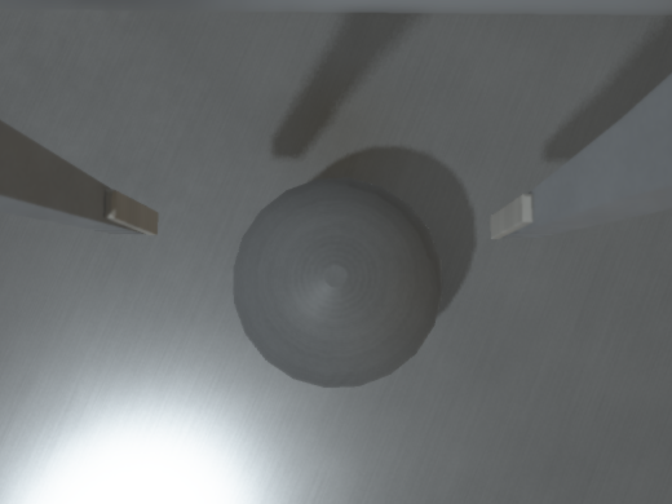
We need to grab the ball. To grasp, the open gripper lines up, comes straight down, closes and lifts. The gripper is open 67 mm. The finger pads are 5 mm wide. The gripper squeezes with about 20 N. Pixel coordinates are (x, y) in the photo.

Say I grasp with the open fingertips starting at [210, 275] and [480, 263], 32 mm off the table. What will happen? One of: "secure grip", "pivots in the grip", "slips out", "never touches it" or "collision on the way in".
secure grip
